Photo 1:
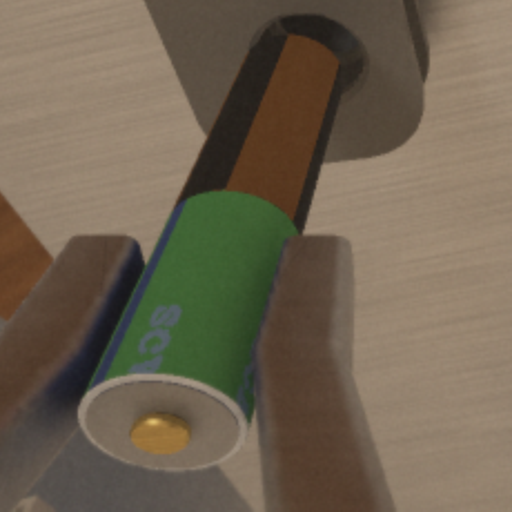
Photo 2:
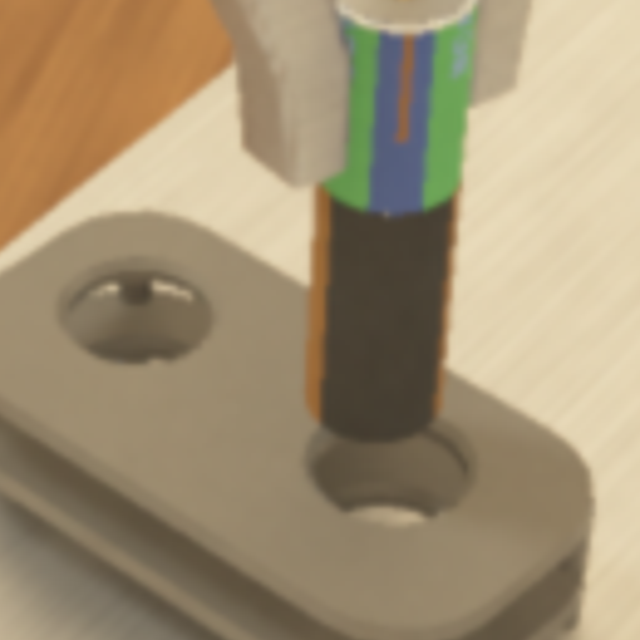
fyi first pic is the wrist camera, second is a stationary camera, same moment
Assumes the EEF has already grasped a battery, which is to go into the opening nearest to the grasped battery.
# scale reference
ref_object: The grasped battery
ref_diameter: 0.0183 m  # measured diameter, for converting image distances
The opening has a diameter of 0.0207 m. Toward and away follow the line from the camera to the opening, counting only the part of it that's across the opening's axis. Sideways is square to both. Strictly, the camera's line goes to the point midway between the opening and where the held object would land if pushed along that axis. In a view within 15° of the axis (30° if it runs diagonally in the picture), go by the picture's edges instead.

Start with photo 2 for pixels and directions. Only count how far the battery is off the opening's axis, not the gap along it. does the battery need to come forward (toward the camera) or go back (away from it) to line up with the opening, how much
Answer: forward, 2.4 mm
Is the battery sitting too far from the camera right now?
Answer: Yes
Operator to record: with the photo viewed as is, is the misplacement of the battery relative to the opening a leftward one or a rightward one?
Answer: Leftward
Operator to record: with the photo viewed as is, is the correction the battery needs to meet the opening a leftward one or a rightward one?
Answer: Rightward
